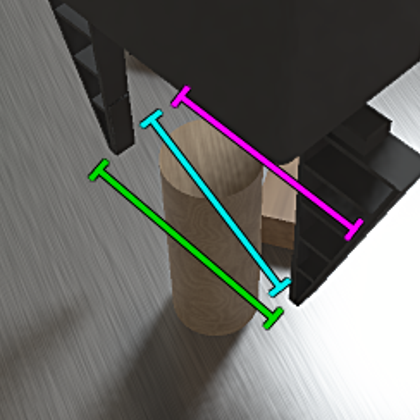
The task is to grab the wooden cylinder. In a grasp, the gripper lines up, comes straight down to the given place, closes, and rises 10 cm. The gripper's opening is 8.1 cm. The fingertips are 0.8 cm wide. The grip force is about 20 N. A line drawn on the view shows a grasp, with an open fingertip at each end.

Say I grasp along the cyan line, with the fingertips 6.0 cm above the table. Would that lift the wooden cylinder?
Yes
